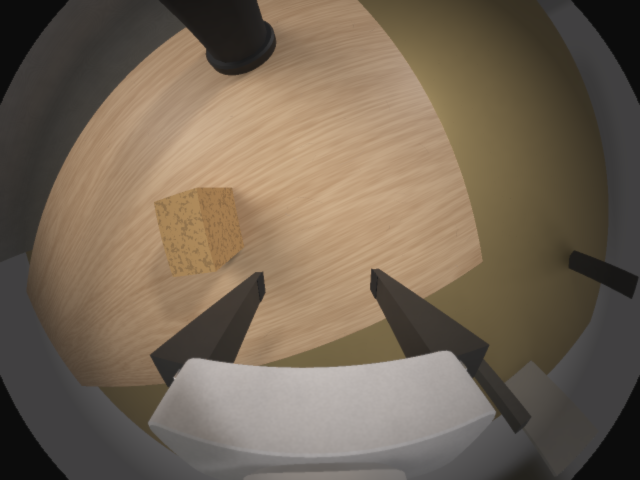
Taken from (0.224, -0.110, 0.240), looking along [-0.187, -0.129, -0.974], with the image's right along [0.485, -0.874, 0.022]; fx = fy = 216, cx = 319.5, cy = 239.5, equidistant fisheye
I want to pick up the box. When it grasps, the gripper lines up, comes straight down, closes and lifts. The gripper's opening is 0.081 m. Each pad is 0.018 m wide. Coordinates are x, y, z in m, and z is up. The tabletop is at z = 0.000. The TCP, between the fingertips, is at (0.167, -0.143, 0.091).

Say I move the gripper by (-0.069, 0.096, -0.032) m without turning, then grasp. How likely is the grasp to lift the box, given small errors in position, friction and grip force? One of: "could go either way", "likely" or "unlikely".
unlikely

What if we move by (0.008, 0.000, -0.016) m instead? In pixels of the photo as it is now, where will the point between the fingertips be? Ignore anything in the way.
(321, 265)

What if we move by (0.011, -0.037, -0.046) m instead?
(355, 269)

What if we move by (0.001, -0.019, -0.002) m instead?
(340, 289)

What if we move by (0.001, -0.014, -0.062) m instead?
(329, 261)
